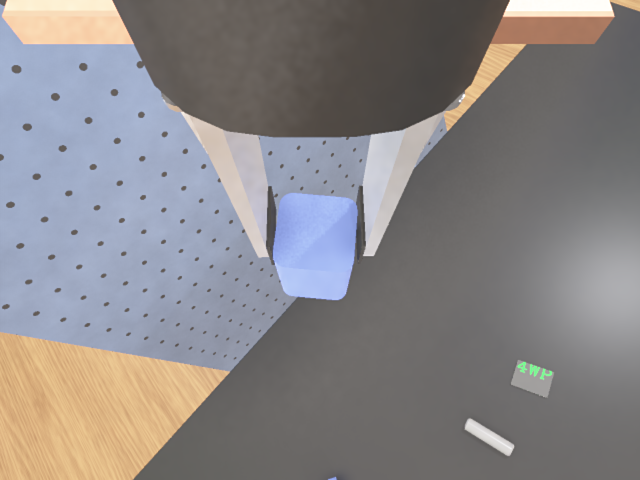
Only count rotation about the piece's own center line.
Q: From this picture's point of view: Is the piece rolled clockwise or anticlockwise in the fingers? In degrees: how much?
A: 6 deg clockwise
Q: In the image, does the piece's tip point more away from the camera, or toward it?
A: Away
